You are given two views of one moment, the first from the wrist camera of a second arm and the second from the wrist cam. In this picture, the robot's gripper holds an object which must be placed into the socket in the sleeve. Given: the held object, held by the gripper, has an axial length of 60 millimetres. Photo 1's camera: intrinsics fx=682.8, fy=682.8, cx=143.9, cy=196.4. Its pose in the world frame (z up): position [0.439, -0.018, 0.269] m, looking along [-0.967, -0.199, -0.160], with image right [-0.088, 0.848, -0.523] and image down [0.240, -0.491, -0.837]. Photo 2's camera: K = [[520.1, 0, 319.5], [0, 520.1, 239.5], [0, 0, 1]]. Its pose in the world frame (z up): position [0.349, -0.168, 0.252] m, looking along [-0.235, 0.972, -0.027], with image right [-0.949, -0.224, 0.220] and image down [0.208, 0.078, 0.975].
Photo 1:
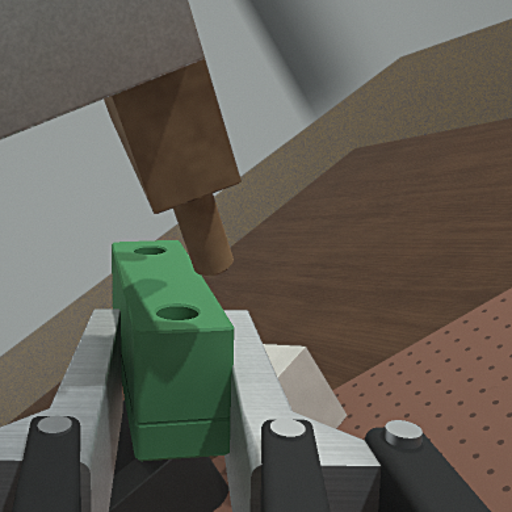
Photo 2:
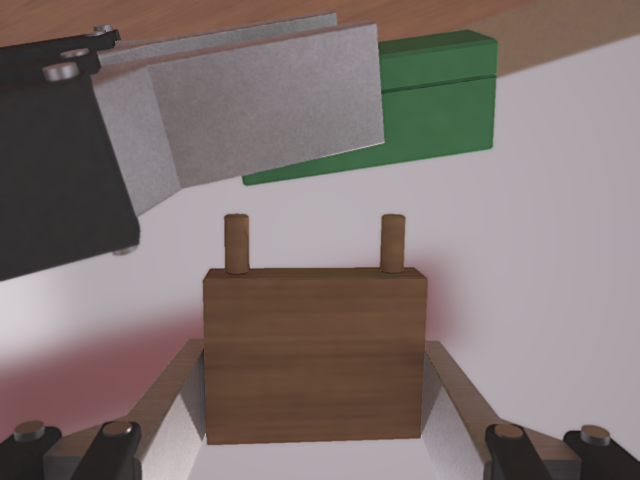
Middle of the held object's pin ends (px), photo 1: [187, 219]
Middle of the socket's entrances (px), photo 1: [161, 276]
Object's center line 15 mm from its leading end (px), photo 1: [162, 145]
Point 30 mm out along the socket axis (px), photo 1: [161, 131]
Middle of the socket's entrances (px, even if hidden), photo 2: [363, 155]
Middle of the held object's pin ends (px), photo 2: [315, 214]
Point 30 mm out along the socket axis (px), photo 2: [371, 261]
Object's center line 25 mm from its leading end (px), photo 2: [314, 308]
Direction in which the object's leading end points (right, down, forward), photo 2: [0.01, -0.99, -0.16]
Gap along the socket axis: 15.1 mm
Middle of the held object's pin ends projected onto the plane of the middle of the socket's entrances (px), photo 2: [308, 159]
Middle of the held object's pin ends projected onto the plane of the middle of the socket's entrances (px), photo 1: [186, 296]
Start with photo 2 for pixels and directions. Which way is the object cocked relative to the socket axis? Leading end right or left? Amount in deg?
7° right
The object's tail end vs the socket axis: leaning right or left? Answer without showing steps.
Left
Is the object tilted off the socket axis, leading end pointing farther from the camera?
Yes
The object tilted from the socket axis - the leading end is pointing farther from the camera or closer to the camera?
Farther
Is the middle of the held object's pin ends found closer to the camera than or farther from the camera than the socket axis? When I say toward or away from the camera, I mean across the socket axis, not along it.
Farther
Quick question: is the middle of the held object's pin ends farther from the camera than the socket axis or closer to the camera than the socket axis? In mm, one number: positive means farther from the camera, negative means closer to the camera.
1.7
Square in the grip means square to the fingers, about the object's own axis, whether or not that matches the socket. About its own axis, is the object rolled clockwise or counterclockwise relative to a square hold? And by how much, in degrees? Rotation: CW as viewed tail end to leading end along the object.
4° clockwise
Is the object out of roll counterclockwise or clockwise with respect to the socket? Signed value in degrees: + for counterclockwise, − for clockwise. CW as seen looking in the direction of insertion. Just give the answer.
1
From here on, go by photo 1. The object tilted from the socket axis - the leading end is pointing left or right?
Right
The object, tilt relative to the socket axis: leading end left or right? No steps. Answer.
Right
